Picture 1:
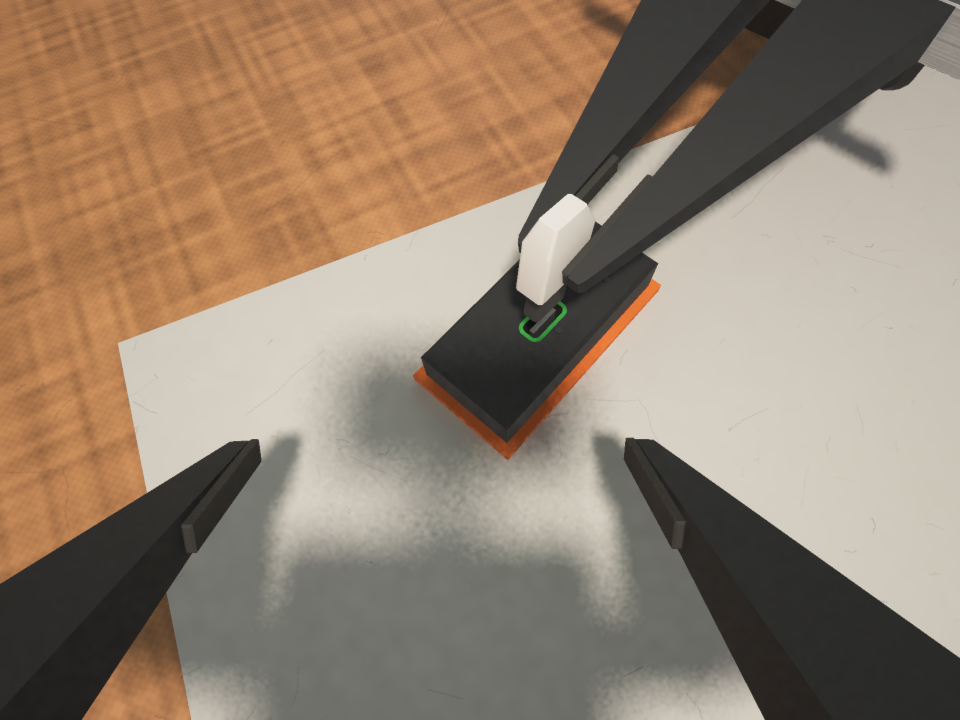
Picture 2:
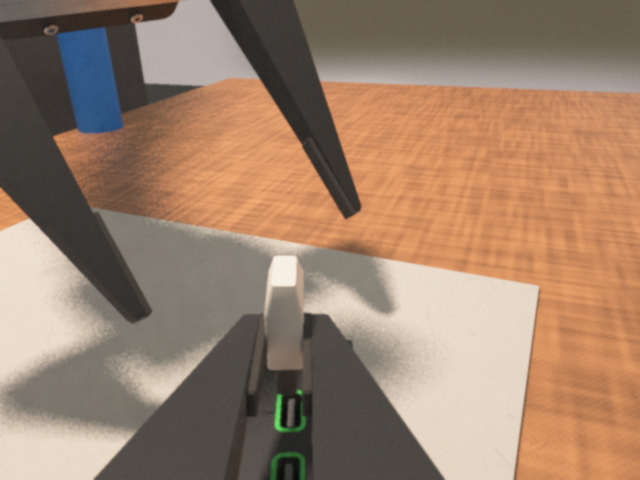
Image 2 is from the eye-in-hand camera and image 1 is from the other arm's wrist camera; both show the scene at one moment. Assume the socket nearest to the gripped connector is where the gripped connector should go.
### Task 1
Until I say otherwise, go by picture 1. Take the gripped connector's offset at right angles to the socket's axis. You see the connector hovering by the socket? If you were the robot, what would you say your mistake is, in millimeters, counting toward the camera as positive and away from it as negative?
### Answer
+1.1 mm

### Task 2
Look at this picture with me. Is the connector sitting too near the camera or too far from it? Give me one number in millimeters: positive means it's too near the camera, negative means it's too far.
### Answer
+1.1 mm

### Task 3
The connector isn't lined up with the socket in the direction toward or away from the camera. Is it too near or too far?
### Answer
Too near

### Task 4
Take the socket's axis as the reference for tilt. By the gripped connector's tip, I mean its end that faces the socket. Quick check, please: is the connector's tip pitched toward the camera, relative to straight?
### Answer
Yes

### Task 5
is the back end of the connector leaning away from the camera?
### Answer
yes

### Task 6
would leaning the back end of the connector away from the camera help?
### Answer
no

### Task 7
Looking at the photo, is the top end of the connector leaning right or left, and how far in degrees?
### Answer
Right, 3°

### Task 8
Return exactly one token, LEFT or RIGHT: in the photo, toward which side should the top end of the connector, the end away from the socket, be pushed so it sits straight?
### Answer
LEFT

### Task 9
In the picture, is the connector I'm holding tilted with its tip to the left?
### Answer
Yes
